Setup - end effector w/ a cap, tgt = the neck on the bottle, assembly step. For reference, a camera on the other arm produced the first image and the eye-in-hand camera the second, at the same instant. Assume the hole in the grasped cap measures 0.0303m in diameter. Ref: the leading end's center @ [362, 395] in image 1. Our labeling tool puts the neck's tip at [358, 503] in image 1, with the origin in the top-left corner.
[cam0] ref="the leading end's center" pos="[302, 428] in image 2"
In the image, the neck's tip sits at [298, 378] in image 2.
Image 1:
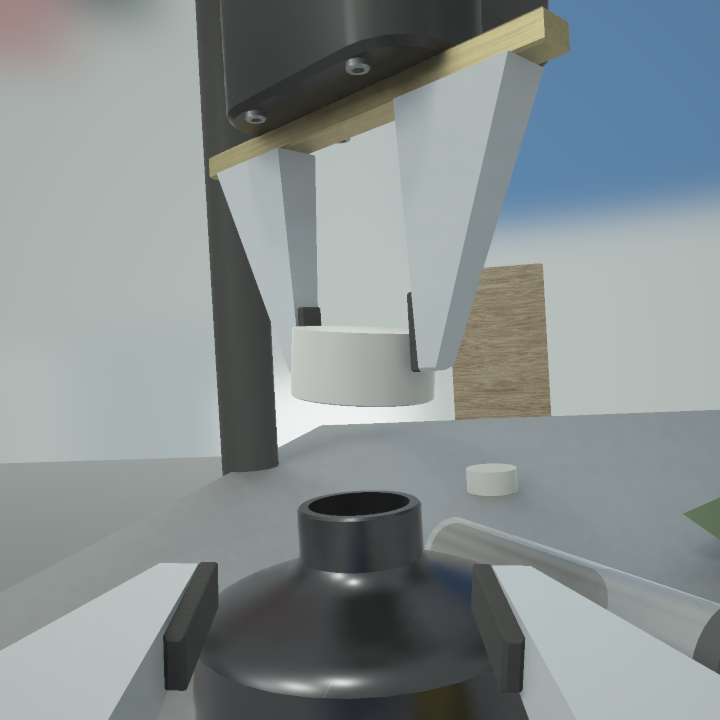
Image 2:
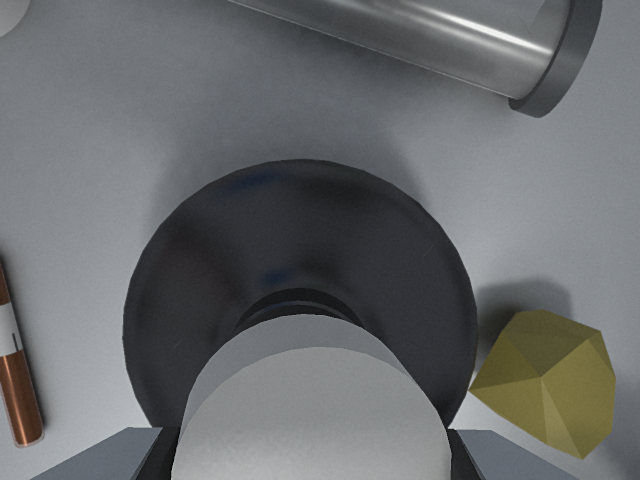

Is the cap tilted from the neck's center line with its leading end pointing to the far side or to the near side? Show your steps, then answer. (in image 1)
If it were straight, the cap would be seen about 86° from end-on
It's seen about 82° from end-on
Its back end leans 86 - 82 = 4° to the near side, so its leading end points to the far side
Answer: far side
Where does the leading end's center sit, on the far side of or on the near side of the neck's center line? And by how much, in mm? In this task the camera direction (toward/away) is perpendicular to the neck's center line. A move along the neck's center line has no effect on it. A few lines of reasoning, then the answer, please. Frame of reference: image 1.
Image 1: leading end at [362, 395], neck at [358, 503]
Image 2: leading end at [302, 428], neck at [298, 378]
Let g be the gap along the axis, d the offset away from image 1's camera, and s the offset to the right in image 1
s ≈ 2.3 mm
In image 1 it looks 24.1 mm out along the axis: 0.98 g + 0.22 d = 24.1
In image 2 it looks 1.1 mm across the axis (right is positive): -0.76 d + 0.65 s = 1.1
Solving: g = 24.5 mm, d = 0.5 mm
Answer: far side, 0.5 mm
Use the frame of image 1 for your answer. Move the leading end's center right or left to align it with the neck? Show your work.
Leading end at [362, 395], neck at [358, 503]
Gap along the axis ≈ 24.6 mm
Pushed straight on, it lands at [368, 501]
Its miss has a component of 9.8 px right
Scale that way ≈ 4.34 px/mm
Offset = 9.8 / 4.34 = 2.3 mm
Answer: left
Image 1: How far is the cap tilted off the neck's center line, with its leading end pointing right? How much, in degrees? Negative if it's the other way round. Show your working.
Leading end at [362, 395]
10 mm back along its center line: [363, 352]
If it were straight, that would be at [359, 352]
The difference has a component of 3.8 px right
At about 4.35 px/mm, that's 3.8 / 4.35 = 0.9 mm
Its back end leans asin(0.9 / 10) = 5° that way, so its leading end points left
Answer: -5
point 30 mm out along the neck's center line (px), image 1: [351, 372]
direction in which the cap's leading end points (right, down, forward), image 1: [-0.03, 1.00, 0.09]
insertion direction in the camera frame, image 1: [0.06, 1.00, 0.01]
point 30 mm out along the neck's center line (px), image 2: [292, 460]
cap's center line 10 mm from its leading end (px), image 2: [310, 462]
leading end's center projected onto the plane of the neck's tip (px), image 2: [304, 368]
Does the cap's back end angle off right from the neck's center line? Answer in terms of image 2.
yes
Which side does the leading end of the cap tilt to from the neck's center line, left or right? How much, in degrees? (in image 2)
left, 7°
